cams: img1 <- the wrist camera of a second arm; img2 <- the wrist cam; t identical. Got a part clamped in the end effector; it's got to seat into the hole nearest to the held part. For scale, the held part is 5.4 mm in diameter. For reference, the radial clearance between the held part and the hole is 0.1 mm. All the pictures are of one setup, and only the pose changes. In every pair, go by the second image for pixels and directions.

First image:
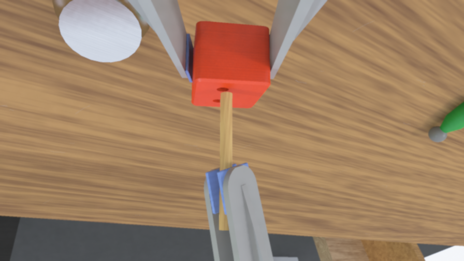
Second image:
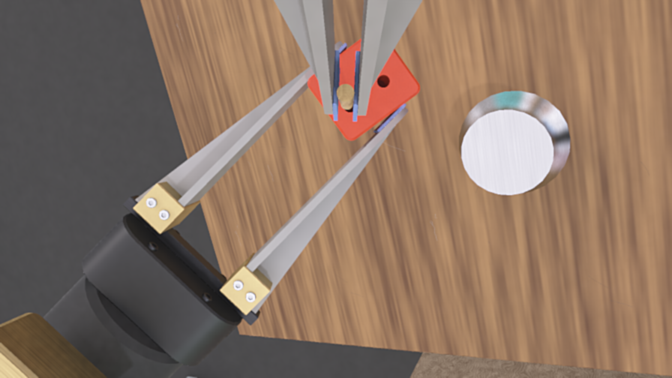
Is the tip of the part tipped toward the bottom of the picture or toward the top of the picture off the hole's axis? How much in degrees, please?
0°

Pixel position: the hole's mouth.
x=350, y=106

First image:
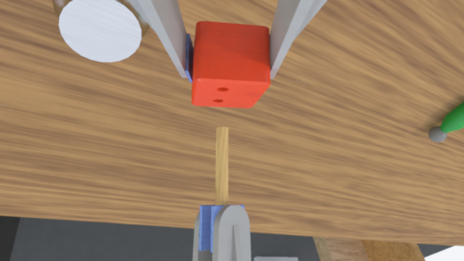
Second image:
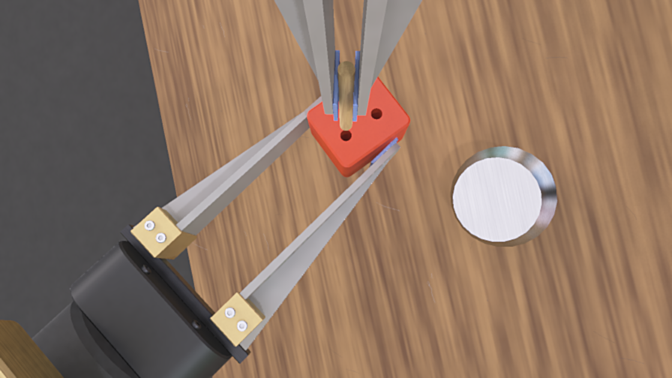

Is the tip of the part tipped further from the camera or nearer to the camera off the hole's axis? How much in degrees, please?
0°

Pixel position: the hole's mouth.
x=345, y=135

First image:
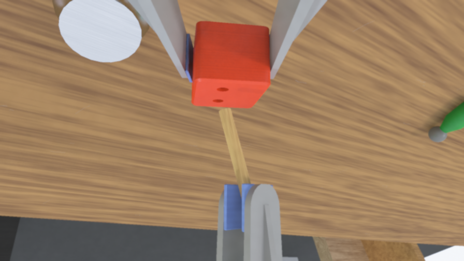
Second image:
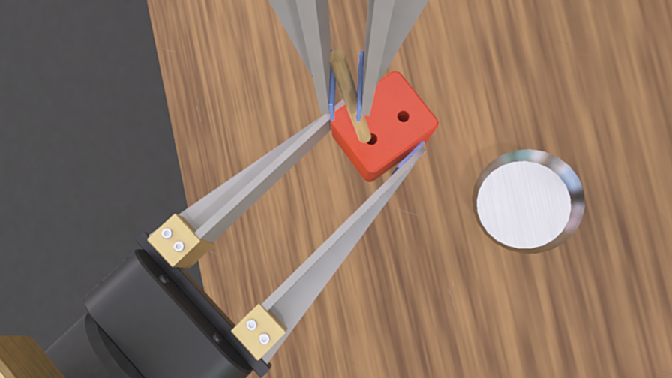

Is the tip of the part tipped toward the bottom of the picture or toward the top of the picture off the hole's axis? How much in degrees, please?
10° down

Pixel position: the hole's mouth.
x=371, y=139
